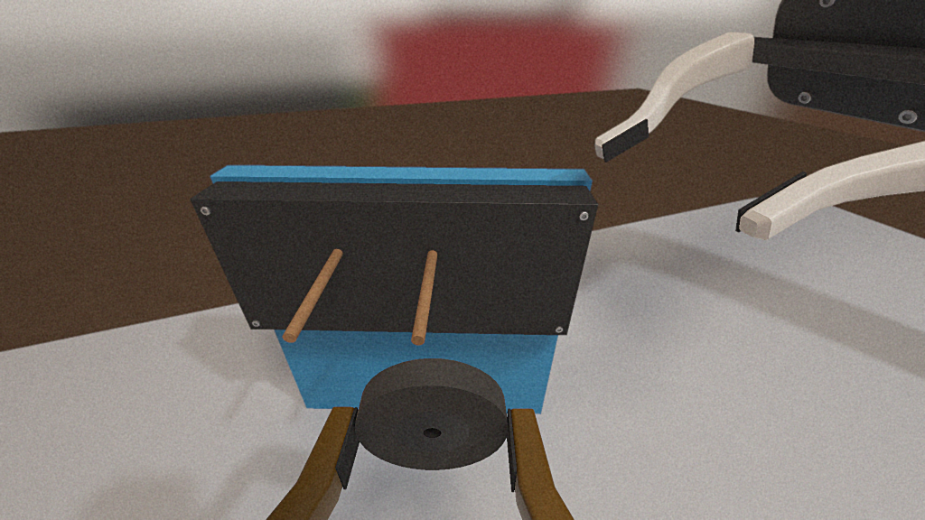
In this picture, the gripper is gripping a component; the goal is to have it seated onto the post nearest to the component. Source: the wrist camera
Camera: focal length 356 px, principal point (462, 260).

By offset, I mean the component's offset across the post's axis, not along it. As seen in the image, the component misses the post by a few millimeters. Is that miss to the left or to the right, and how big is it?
To the right, 7.9 mm

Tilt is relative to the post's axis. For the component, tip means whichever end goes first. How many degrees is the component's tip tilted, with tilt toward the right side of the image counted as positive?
-2°

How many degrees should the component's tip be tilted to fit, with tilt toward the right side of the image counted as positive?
2°
